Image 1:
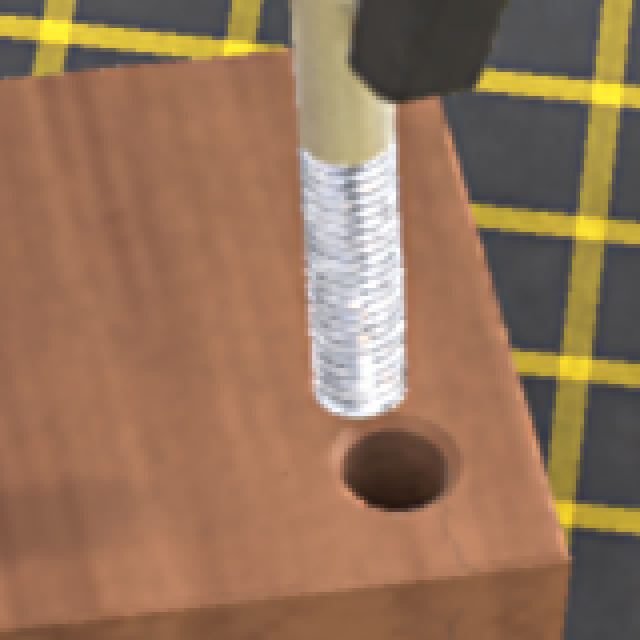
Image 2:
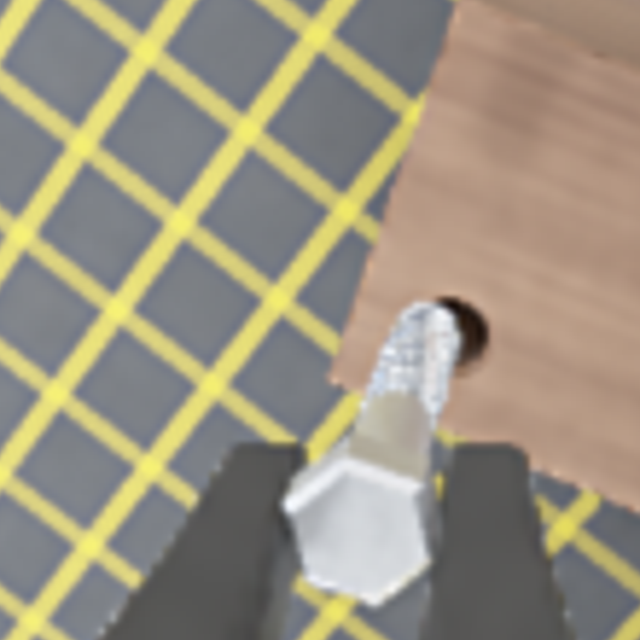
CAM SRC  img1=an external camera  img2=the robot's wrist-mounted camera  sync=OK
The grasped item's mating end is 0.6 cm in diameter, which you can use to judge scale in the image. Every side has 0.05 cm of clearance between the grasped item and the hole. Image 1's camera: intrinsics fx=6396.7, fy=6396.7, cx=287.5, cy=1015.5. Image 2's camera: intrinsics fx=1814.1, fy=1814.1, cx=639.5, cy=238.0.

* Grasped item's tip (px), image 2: (426, 335)
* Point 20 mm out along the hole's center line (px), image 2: (387, 419)
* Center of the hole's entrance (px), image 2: (450, 335)
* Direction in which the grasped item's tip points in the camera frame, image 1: [0.05, 0.69, 0.72]
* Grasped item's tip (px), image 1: (360, 389)
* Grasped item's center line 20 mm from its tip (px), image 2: (396, 424)
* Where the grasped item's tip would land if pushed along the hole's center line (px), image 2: (451, 303)
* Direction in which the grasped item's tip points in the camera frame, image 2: [0.00, -0.29, 0.96]
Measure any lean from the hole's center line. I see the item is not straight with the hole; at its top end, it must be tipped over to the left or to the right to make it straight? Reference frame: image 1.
It must be tipped to the right.
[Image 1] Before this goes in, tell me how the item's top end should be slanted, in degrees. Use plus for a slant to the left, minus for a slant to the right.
-5.8°
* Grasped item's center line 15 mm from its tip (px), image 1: (350, 203)
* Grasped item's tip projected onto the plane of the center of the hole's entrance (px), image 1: (353, 478)
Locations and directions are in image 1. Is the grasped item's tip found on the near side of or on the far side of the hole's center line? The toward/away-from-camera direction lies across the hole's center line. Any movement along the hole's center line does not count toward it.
Near side
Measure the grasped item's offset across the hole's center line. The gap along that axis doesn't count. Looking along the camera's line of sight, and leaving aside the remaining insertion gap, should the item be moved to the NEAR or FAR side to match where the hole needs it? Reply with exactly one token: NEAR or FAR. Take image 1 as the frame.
FAR
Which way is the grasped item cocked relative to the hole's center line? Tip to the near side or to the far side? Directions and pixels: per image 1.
Near side
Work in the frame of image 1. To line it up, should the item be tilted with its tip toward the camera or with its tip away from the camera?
Tilt it 7.2° with its tip away from the camera.
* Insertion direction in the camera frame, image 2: [0.16, -0.29, 0.94]
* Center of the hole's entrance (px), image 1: (396, 462)
